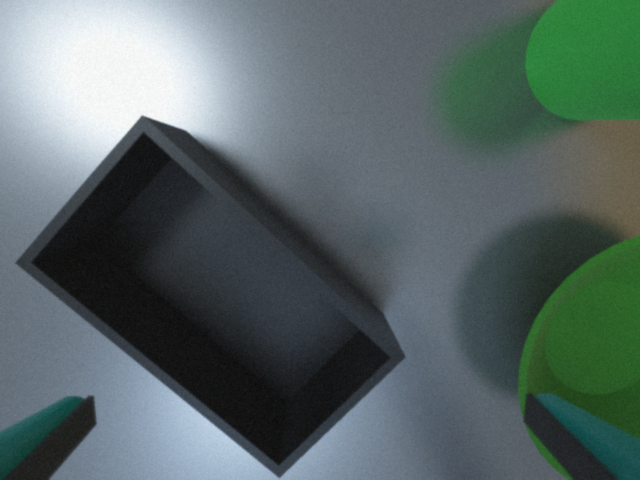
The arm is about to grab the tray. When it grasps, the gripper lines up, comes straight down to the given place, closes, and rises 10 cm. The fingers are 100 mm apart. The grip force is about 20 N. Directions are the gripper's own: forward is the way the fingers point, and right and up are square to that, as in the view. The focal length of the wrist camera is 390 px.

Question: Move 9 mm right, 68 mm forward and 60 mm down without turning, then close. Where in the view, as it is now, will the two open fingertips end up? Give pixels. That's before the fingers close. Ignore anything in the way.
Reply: [215, 444] and [447, 442]

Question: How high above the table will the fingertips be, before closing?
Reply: 34 mm

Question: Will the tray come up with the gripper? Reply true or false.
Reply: false

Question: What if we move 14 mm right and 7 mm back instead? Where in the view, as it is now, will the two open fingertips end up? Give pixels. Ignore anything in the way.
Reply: [144, 429] and [606, 426]

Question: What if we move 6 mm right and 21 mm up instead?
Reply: [115, 323] and [558, 322]

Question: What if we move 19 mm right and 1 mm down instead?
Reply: [177, 412] and [600, 410]
